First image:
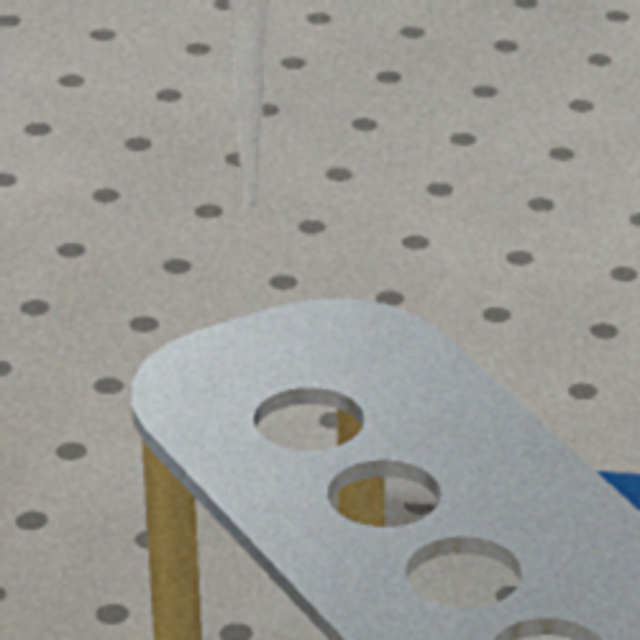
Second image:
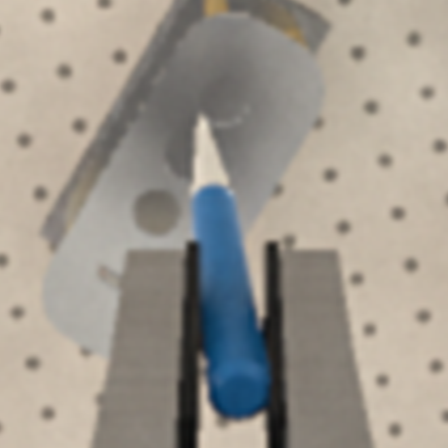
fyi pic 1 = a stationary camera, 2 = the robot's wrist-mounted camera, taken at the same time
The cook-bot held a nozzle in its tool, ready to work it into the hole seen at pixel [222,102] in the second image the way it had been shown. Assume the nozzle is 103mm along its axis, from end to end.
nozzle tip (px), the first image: (249, 203)
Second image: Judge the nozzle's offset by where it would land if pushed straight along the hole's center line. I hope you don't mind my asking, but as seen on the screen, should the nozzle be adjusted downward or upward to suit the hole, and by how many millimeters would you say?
Downward, 3.1 mm
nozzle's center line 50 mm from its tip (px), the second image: (214, 211)
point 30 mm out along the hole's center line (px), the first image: (304, 145)
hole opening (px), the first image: (309, 418)
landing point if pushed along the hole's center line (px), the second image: (200, 87)
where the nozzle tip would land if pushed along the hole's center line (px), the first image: (256, 433)
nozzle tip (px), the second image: (201, 119)
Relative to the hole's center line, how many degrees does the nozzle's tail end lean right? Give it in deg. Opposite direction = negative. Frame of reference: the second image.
2
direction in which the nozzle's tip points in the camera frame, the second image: [-0.06, -0.16, 0.99]
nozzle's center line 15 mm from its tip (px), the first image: (249, 52)
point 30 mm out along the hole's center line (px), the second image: (226, 142)
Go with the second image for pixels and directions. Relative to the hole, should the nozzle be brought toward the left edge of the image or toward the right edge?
It should be brought toward the right edge.
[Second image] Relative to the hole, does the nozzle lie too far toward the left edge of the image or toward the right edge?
It lies too far toward the left edge.
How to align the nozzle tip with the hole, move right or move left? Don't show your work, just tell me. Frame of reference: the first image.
right
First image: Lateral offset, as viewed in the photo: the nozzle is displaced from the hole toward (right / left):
Left
